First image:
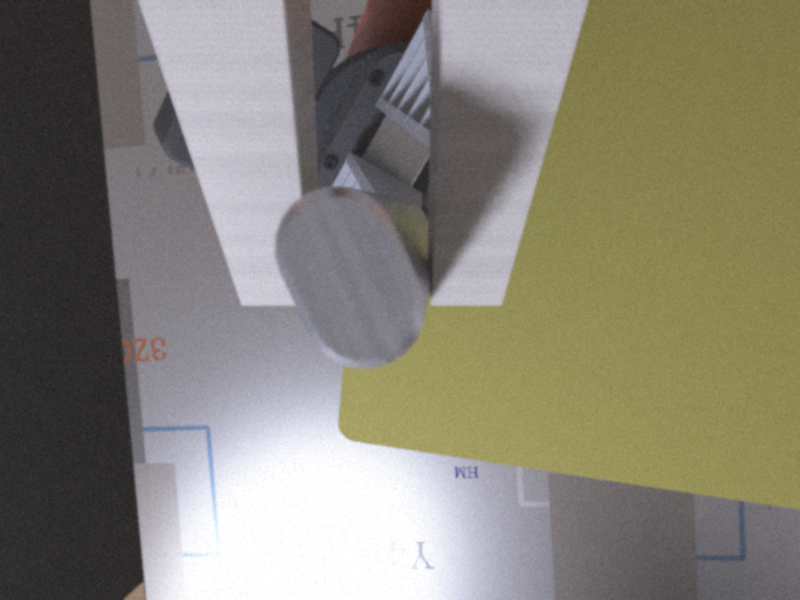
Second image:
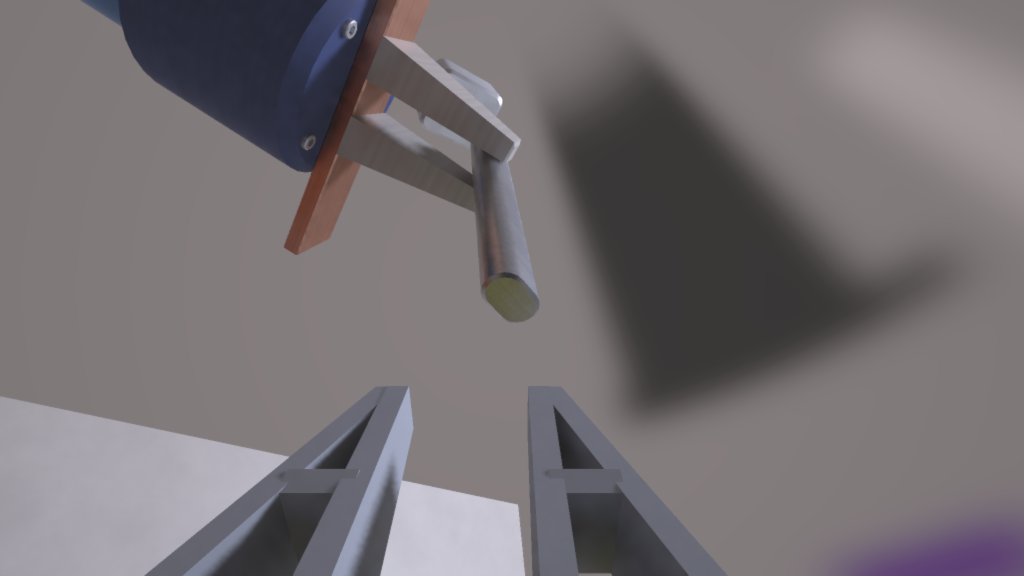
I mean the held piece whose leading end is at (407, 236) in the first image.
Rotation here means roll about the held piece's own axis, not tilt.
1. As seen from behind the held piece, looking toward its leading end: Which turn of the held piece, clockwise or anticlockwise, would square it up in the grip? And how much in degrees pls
Clockwise, 25 degrees

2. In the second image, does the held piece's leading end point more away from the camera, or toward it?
Toward
